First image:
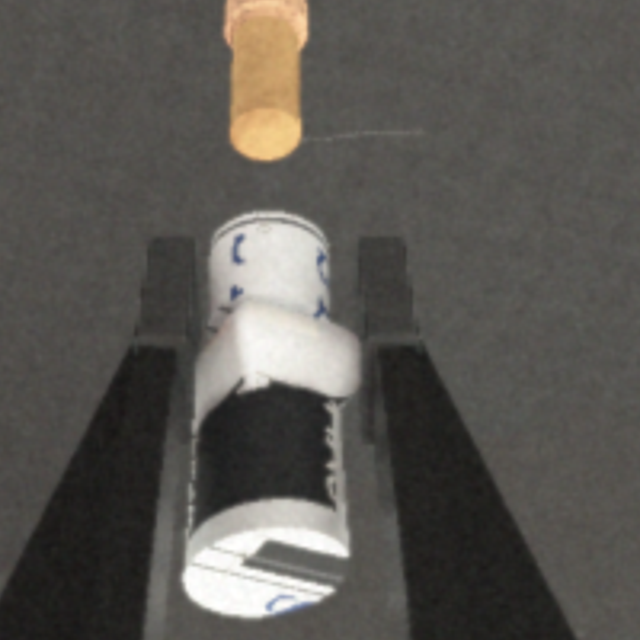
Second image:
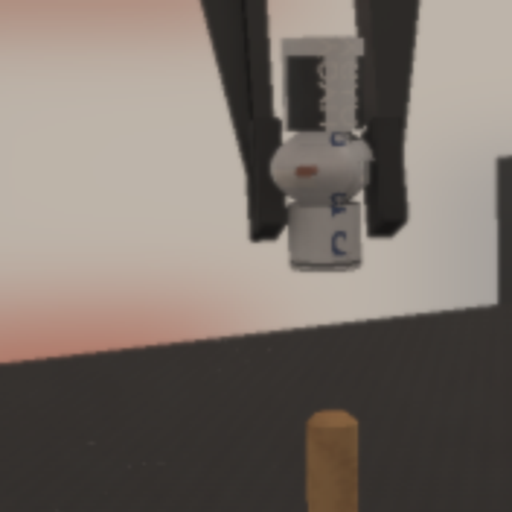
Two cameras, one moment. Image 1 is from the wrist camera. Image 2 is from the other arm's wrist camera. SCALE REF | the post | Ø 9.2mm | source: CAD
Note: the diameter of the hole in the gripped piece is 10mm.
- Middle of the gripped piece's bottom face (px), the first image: [269, 249]
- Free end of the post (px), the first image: [265, 142]
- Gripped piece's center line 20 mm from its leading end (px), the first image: [267, 392]
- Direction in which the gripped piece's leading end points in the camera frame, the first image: [0.00, -0.61, 0.79]
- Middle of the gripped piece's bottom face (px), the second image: [325, 267]
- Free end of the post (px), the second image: [331, 413]
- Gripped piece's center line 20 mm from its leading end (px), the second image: [324, 159]
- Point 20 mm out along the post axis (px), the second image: [330, 303]
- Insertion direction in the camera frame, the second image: [0.01, 1.00, 0.07]
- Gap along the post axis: 26 mm
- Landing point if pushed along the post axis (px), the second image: [327, 406]
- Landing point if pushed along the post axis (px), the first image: [270, 101]
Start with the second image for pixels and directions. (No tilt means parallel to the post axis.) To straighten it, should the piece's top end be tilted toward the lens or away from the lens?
Away from the lens, 2.1 degrees.
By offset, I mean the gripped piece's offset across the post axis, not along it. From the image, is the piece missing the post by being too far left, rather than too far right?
Yes
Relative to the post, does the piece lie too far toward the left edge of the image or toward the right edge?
It lies too far toward the left edge.
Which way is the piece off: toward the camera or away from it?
Away from the camera, 7 mm.
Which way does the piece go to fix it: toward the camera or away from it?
Toward the camera, 7 mm.
